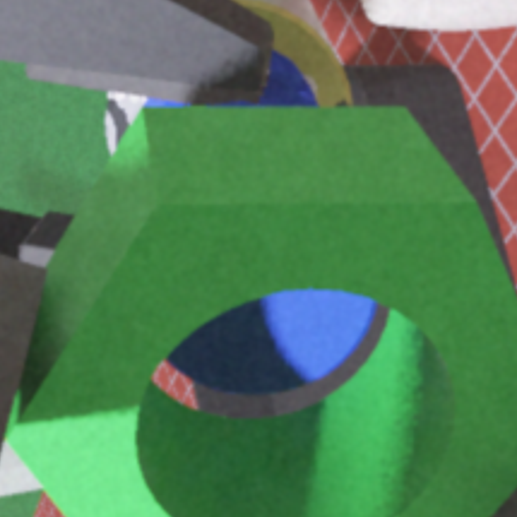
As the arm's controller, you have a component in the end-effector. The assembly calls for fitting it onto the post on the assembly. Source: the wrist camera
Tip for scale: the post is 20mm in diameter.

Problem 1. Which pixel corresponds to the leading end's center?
(259, 307)
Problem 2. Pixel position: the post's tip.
(258, 295)
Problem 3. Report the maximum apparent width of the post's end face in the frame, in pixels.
231 px
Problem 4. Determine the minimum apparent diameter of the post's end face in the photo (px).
205 px
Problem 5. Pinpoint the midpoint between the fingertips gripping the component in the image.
(268, 365)
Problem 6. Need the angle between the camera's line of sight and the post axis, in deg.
27.2°
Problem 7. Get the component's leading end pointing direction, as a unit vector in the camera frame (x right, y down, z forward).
[-0.10, -0.53, 0.84]
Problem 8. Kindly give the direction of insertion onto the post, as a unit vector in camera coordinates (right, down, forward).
[-0.03, -0.51, 0.86]
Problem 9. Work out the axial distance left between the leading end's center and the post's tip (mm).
2 mm
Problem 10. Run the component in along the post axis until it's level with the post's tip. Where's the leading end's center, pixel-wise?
(258, 297)
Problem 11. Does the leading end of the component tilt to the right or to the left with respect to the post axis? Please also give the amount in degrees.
Left, 3.3°
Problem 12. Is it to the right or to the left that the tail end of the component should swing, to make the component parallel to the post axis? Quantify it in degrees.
Left, 3.3°
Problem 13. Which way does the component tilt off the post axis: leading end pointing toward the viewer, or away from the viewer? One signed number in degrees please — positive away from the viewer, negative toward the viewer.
-2.0
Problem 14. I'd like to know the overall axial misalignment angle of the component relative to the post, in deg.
3.9°
